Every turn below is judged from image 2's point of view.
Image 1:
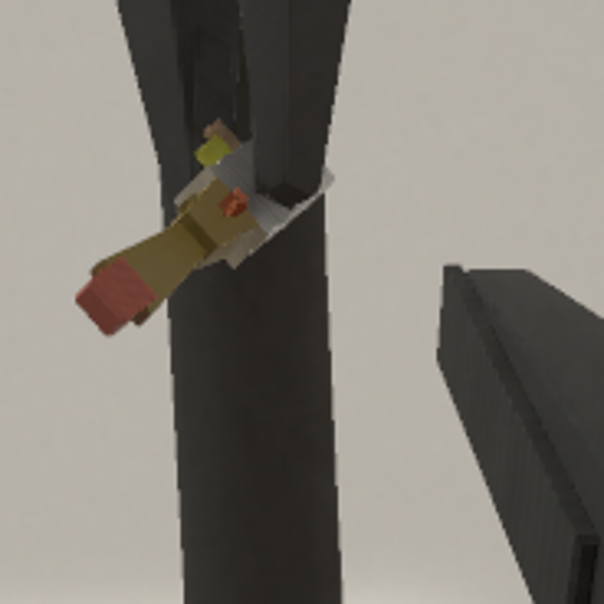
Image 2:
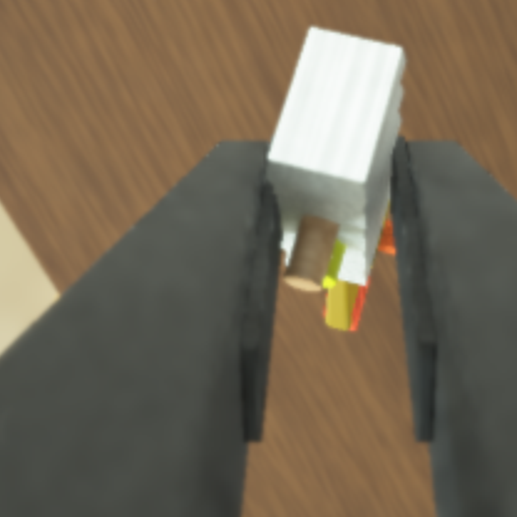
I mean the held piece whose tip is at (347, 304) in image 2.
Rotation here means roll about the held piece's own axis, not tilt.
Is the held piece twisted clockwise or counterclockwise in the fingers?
Clockwise
